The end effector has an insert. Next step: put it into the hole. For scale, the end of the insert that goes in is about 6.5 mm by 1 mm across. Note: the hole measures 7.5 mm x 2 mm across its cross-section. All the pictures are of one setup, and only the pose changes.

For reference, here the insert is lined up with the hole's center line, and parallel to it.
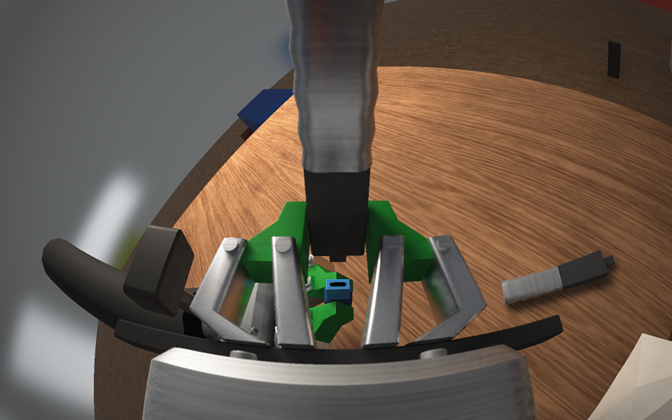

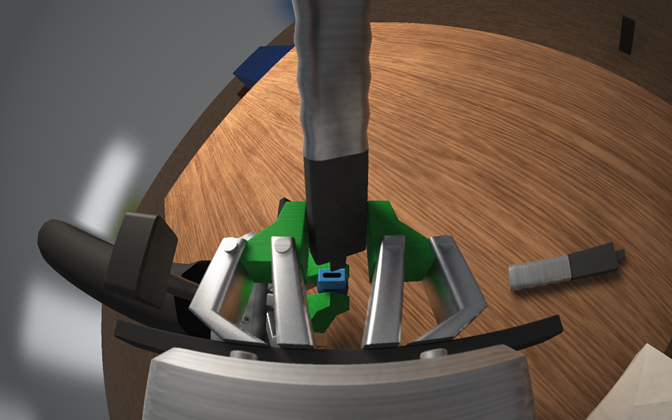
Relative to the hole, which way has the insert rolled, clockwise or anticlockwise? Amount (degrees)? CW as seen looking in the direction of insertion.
22.4° anticlockwise
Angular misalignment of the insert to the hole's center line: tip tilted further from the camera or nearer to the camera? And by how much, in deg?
19.5° nearer
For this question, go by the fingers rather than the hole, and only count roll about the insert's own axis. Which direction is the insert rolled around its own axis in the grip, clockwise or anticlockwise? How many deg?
22.3° anticlockwise
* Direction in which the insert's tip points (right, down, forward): [0.02, 0.78, 0.62]
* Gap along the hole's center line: 9.0 mm

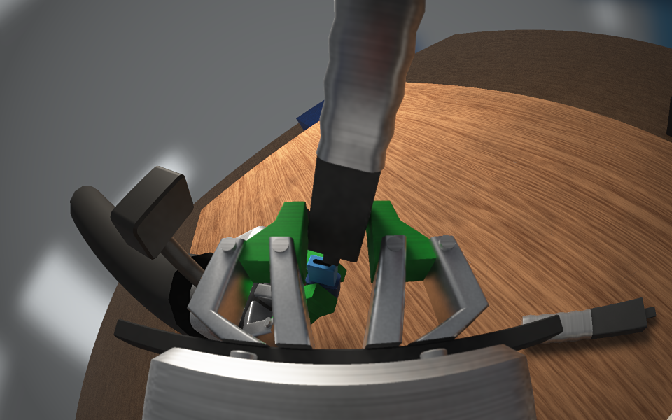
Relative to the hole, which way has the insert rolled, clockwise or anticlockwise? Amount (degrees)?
0.9° anticlockwise
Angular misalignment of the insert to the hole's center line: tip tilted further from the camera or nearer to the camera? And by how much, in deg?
1.4° further
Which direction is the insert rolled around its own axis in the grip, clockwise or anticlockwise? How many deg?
14.2° clockwise
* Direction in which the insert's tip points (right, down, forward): [-0.12, 0.70, 0.71]
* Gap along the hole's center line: 0.5 mm

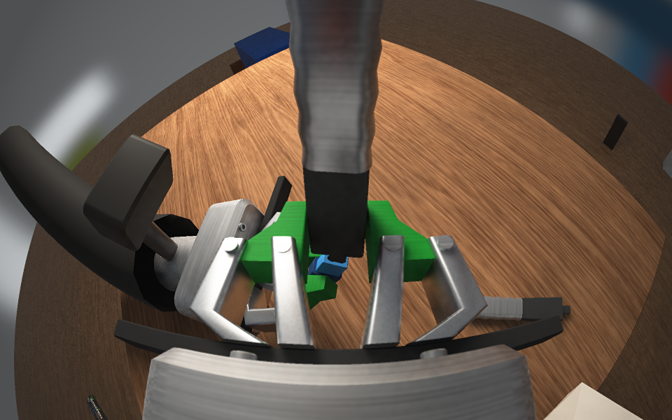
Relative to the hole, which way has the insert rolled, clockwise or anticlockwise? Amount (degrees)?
0.3° clockwise
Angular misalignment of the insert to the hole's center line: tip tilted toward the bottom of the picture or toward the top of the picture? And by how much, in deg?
9.7° down
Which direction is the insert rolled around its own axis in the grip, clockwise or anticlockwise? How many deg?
6.7° clockwise
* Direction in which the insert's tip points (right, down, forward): [0.01, 0.66, 0.75]
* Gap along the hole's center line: 7.3 mm

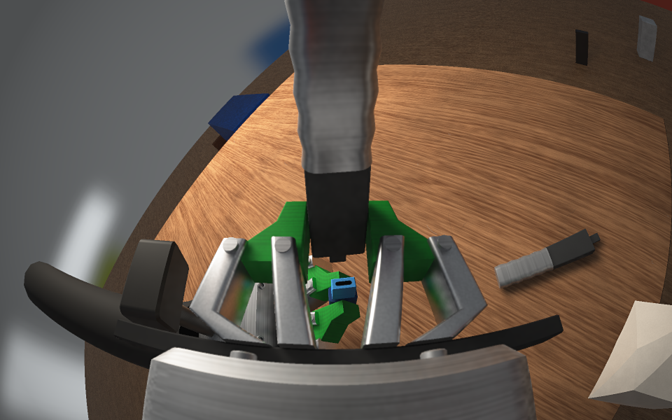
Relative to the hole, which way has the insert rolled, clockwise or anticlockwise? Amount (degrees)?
1.2° clockwise
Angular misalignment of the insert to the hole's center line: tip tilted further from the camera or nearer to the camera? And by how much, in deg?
0.4° further
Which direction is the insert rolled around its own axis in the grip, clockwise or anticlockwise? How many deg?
5.5° anticlockwise
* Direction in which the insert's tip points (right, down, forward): [0.01, 0.66, 0.75]
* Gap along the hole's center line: 21.3 mm

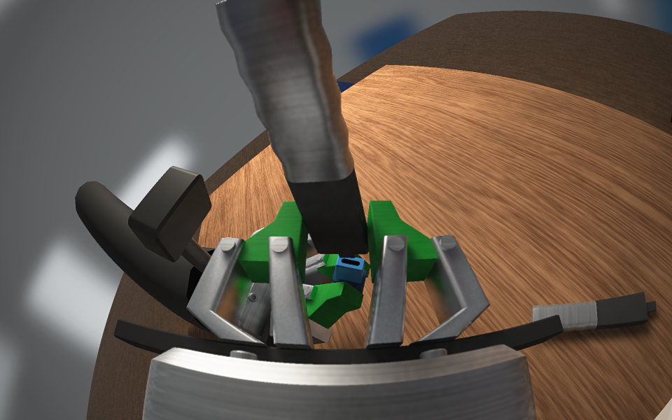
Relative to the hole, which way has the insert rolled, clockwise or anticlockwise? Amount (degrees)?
7.7° anticlockwise
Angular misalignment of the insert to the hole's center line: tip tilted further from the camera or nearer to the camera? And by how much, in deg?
5.3° further
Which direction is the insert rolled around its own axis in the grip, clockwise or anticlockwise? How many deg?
6.5° clockwise
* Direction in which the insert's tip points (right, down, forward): [0.18, 0.59, 0.78]
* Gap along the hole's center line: 3.0 mm

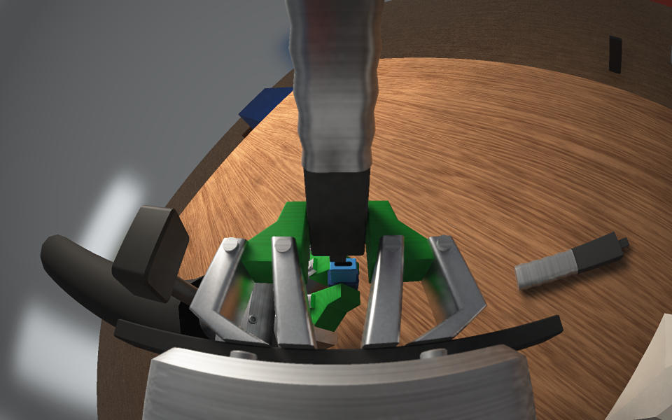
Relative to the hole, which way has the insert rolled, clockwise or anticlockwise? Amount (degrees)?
0.0°
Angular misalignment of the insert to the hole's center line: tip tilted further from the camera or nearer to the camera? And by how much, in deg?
0.0°
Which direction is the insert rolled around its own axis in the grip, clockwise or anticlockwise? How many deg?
0.0°
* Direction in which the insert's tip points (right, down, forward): [0.01, 0.66, 0.75]
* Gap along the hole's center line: 7.1 mm

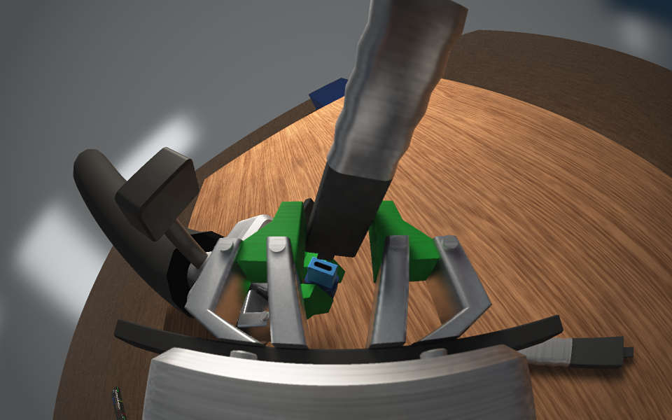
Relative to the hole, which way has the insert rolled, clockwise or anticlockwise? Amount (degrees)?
19.8° anticlockwise
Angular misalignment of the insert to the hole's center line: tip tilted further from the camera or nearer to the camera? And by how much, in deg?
0.6° further
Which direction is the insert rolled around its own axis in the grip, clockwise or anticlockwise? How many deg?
0.2° clockwise
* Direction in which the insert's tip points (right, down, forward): [-0.22, 0.63, 0.75]
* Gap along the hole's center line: 3.7 mm
